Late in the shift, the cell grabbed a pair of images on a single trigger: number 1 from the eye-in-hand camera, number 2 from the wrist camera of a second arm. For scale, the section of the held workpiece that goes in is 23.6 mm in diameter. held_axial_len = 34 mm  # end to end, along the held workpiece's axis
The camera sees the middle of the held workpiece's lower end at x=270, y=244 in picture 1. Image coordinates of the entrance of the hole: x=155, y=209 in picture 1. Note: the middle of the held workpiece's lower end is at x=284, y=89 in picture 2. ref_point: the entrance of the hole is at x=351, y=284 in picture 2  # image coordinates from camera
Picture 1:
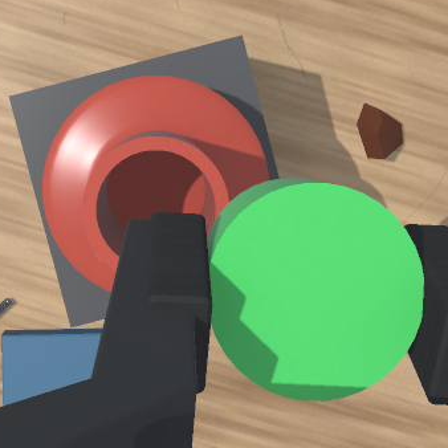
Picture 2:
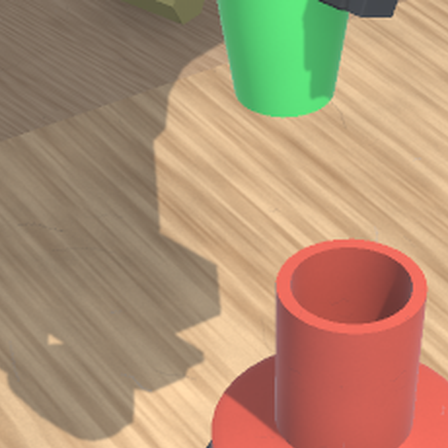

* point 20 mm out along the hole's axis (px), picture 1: x=155, y=224
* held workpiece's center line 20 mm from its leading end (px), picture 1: x=293, y=268
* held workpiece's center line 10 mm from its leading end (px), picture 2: x=284, y=39
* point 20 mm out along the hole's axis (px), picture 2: x=356, y=199
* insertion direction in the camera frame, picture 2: [-0.01, 0.66, 0.75]
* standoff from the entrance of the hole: 35.9 mm
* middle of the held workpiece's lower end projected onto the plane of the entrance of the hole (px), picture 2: x=282, y=247
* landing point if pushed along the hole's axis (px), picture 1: x=244, y=213
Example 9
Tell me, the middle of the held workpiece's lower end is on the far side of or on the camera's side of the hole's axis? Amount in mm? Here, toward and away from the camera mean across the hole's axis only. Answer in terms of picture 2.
11.4 mm to the far side
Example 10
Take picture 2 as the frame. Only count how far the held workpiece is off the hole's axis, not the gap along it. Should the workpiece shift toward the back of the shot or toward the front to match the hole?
Toward the front
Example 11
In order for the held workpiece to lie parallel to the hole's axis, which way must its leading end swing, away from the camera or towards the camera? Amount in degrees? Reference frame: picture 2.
0.9° towards
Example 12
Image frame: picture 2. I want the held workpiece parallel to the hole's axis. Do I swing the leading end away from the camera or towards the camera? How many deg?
0.9° towards
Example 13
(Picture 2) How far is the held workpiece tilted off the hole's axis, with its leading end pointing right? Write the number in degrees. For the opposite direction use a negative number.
0.9
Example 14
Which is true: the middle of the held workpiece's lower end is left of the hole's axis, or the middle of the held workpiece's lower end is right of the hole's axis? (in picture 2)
left
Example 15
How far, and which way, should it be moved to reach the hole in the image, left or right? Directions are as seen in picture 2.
14.2 mm right
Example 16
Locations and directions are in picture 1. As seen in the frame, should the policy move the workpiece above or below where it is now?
Above
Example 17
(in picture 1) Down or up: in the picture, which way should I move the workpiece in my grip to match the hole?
up
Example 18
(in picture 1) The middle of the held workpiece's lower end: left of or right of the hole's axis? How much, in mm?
18.2 mm right
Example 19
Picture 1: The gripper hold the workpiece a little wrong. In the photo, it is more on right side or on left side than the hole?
Right side
